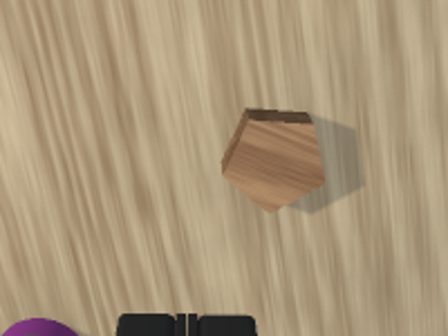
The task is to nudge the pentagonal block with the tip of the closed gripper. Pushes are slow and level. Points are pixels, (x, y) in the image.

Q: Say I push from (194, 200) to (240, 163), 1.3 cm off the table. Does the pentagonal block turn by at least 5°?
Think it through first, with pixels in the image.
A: In the image, it goes mostly right.
The center of mass is at (273, 157).
The push's line passes above the center of mass.
Pushing right, above the center of mass, turns it clockwise.
Answer: Yes
